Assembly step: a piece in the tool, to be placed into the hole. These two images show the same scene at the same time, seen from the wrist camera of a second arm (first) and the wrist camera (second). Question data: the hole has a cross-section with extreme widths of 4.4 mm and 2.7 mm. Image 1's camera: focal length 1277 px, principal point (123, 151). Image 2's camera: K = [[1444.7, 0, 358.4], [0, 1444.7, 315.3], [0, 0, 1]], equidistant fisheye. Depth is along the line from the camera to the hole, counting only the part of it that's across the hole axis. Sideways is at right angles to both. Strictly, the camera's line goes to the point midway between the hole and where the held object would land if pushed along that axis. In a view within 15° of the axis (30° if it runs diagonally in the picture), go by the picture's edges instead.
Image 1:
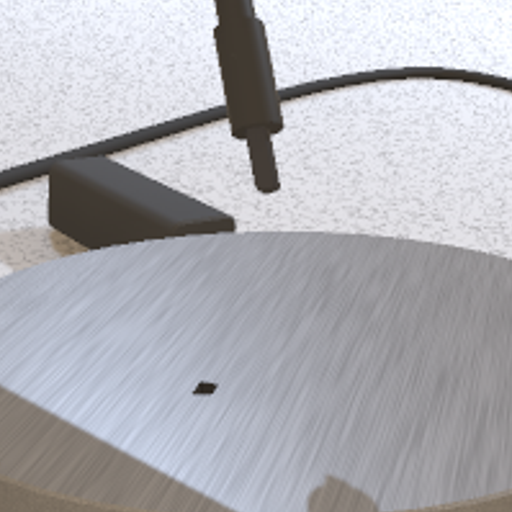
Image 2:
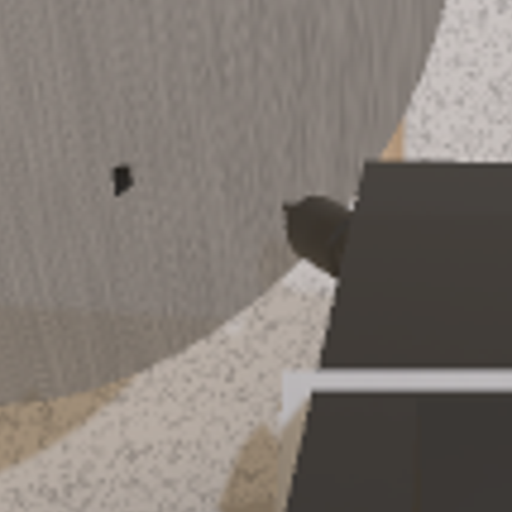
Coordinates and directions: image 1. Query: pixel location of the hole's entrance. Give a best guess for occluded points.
(205, 388)
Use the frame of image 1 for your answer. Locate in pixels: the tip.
(269, 190)
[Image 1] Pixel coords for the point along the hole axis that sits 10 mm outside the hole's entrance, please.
(203, 314)
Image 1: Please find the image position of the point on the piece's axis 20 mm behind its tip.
(241, 43)
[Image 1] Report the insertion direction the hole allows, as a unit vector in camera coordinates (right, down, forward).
[0.05, 0.97, 0.22]
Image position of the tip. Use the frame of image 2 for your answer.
(294, 216)
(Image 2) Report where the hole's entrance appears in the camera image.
(123, 178)
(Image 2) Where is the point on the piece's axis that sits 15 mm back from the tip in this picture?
(336, 239)
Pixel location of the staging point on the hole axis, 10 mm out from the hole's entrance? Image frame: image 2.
(166, 215)
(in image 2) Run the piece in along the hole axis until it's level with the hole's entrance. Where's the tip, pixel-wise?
(171, 123)
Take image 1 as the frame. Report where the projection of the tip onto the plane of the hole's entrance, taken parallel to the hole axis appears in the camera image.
(274, 380)
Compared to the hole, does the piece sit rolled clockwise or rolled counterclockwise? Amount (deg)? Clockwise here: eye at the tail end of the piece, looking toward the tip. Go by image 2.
Hard to tell from this view: probably between 17.0 degrees clockwise and 21.0 degrees counterclockwise. I'd look again from closer, or from another side.
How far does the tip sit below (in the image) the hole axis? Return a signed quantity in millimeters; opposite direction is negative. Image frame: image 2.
-9
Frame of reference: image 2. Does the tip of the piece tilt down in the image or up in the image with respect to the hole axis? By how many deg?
Down, 1.7 degrees
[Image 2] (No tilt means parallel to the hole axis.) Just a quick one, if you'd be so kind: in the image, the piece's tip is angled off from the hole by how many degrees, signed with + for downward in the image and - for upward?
+1.7°
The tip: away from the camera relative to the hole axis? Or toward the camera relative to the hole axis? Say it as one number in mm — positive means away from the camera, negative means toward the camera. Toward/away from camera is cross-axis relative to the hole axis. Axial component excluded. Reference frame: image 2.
1
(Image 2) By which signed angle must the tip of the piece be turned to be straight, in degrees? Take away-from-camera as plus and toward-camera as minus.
-30.1°
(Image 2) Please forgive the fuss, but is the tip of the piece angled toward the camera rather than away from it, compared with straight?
No
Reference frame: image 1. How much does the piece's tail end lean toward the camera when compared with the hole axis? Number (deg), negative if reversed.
-29.2
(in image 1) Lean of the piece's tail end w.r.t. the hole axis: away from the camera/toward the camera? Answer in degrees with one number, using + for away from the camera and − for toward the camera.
29.2
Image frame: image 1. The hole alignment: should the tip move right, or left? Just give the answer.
Left
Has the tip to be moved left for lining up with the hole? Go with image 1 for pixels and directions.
Yes
